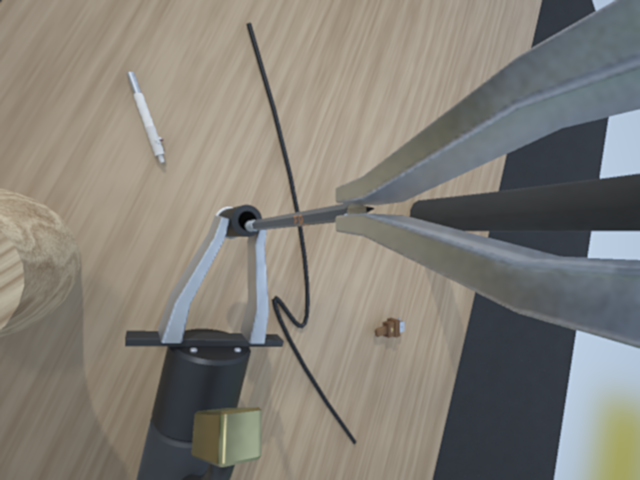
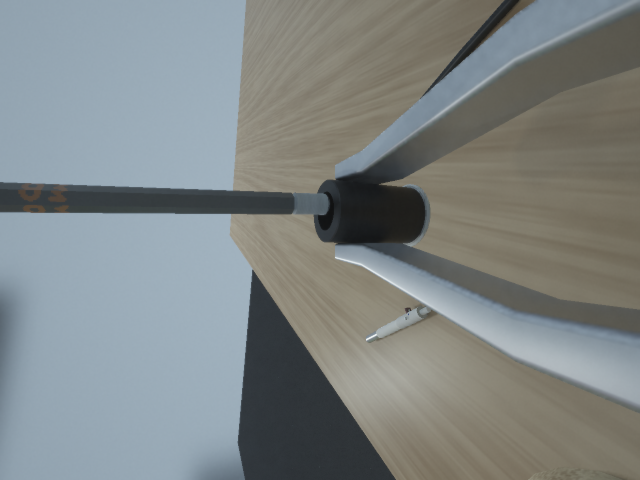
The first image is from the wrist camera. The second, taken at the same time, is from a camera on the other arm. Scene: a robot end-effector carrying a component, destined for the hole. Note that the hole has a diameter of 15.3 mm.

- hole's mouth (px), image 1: (247, 220)
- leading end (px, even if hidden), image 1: (250, 226)
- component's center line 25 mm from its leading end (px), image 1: (262, 224)
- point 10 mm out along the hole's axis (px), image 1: (252, 220)
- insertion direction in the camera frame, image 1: [-0.56, 0.00, 0.83]
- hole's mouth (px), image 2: (325, 211)
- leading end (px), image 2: (326, 204)
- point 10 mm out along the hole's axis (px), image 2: (301, 209)
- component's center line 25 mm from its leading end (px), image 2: (261, 202)
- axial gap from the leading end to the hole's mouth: 1.4 mm
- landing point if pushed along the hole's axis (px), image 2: (329, 204)
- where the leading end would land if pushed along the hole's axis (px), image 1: (249, 226)
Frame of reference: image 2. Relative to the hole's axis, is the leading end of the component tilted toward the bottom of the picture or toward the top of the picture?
up
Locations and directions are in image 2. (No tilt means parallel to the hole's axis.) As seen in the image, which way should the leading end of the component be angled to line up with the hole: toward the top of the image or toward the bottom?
bottom
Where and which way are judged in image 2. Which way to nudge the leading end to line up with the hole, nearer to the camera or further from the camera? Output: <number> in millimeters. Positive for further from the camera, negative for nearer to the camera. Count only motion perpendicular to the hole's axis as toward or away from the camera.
3.6
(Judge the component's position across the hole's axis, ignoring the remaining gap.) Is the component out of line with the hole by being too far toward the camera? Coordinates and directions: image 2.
Yes
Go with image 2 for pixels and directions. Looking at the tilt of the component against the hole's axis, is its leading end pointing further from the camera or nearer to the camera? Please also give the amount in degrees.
0°
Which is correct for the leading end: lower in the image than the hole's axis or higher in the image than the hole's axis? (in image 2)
higher
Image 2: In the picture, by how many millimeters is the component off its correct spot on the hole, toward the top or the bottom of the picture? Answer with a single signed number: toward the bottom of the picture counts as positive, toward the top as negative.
-2.7 mm
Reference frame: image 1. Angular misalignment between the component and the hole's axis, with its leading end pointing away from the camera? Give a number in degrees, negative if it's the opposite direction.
2
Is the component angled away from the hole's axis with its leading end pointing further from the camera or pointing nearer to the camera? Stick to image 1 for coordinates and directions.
further
